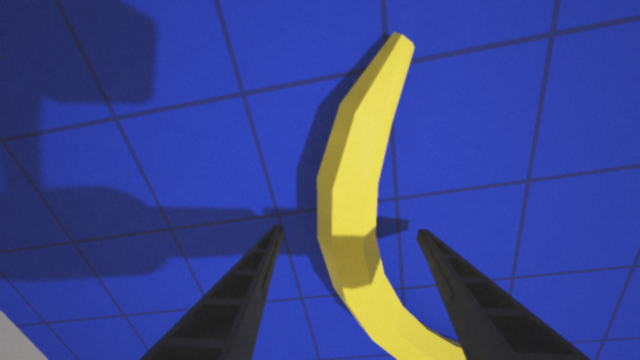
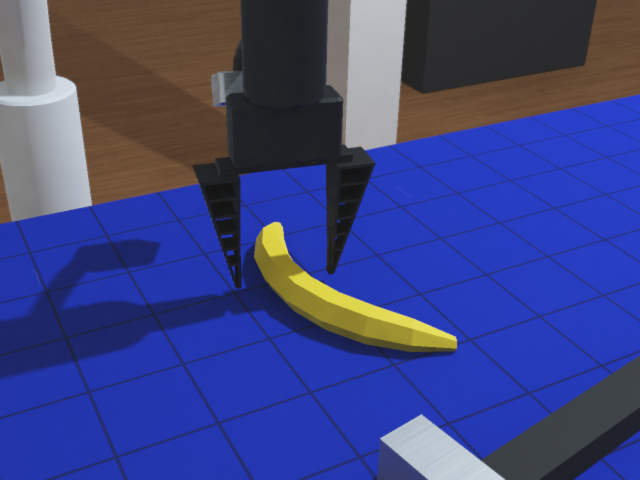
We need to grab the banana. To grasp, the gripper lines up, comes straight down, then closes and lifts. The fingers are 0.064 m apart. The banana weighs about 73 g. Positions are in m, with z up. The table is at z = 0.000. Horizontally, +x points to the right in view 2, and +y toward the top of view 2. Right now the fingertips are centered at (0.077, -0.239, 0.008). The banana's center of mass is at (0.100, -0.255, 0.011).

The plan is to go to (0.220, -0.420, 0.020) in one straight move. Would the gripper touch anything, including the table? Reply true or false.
true
